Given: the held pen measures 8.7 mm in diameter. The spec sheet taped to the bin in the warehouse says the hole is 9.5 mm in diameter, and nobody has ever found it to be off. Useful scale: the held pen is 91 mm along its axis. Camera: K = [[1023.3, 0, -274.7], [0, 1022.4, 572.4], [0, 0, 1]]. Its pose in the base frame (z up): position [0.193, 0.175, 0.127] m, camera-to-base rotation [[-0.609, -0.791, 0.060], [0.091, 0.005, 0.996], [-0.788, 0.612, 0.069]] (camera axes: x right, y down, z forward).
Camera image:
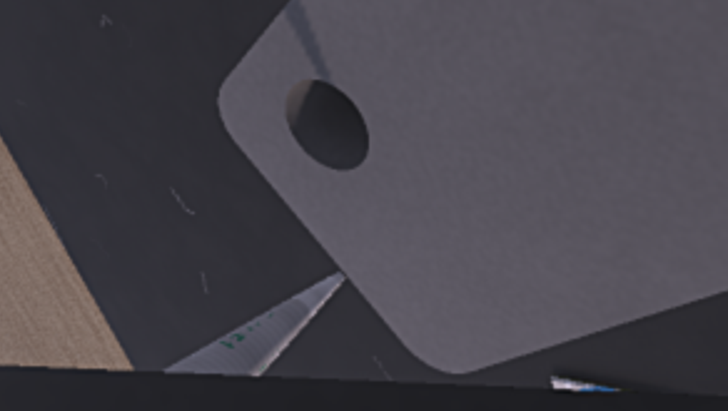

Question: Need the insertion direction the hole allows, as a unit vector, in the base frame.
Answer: [0.00, 0.00, -1.00]

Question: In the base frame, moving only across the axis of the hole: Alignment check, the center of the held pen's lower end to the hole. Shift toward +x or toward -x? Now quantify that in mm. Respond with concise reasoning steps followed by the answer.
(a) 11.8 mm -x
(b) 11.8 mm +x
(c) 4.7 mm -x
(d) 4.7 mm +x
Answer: Move toward the bottom of the picture ≈ -11.8 mm, along [-1.00, -0.01, 0.00]
Move further from the camera ≈ -1.3 mm, along [-0.01, 1.00, 0.00]
x: -11.8 × -1.0 + -1.3 × -0.01 = 11.8 mm
Final answer: b

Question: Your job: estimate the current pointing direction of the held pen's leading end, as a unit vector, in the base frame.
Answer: [0.02, 0.07, -1.00]

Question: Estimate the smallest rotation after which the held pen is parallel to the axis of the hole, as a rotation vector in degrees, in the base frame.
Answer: [-4, 1, 0]

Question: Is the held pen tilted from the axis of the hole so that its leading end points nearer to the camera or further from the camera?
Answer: Further

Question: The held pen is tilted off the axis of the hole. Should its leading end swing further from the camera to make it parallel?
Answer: No

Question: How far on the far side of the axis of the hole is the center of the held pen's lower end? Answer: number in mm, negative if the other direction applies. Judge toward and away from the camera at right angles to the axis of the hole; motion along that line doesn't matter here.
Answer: 1.3

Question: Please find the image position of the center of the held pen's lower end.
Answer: [340, 276]

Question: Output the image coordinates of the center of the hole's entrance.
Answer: [325, 125]

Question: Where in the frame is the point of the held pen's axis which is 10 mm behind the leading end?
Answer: [256, 343]

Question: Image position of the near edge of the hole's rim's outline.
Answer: [352, 101]

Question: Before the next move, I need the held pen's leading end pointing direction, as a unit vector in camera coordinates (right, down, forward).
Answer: [0.78, -0.63, 0.00]

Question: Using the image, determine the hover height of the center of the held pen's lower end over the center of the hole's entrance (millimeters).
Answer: 6.8

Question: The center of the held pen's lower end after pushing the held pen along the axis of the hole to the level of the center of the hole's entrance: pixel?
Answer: [401, 229]
